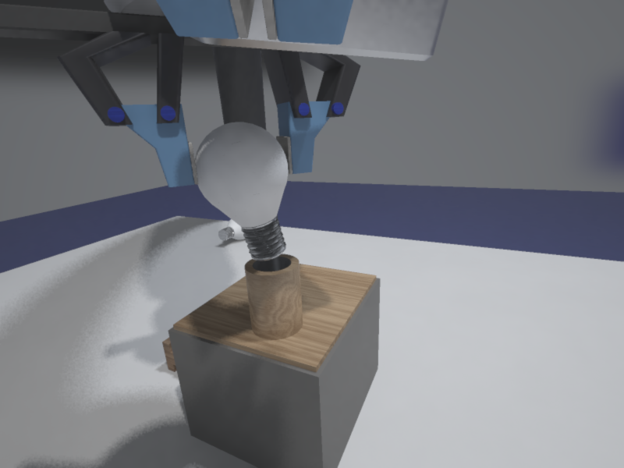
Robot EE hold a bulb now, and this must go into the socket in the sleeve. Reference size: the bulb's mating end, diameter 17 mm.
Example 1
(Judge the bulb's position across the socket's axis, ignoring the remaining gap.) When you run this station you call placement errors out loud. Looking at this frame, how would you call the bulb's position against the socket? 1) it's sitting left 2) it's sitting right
1
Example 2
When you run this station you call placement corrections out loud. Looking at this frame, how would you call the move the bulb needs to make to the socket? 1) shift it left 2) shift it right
2
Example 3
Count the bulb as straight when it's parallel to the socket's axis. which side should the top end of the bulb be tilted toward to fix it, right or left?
right
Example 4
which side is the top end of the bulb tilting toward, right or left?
left
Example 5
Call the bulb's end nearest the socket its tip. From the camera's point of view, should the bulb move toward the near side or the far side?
Toward the near side.
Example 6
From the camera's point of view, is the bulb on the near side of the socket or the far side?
The far side.
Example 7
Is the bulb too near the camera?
No
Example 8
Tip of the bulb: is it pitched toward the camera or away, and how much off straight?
Away, 6.9°
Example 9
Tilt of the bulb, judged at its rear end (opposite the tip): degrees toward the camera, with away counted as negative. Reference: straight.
6.9°
